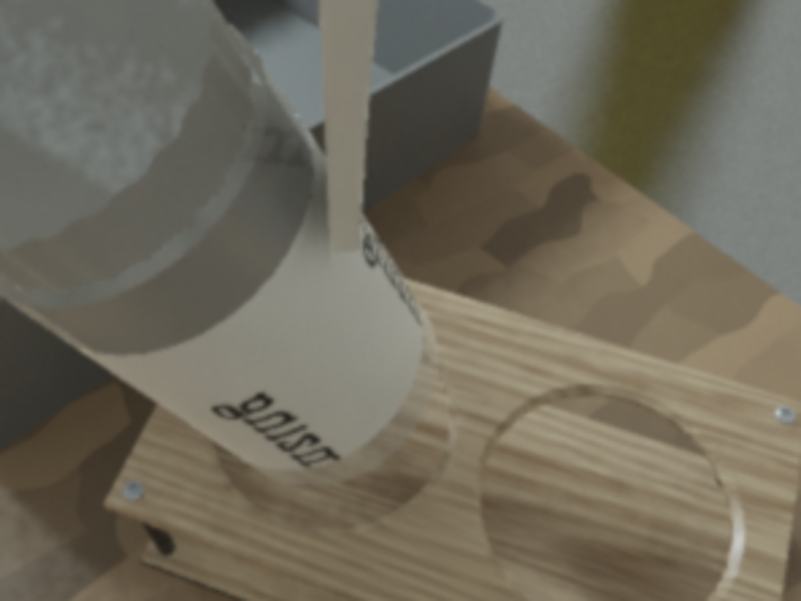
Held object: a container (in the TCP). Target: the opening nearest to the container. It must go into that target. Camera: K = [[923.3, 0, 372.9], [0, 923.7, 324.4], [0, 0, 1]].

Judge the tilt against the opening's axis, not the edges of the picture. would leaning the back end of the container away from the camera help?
yes
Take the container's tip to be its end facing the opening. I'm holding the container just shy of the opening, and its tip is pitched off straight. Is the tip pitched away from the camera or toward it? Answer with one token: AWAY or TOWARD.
AWAY
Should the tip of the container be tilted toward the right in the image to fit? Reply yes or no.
no
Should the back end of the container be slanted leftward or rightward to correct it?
It should be slanted rightward.
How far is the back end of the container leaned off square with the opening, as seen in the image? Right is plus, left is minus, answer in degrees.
-21°
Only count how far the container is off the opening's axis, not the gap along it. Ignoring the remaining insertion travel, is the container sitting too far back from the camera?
No.
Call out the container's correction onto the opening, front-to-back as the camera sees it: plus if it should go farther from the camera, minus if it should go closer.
+1.7 mm
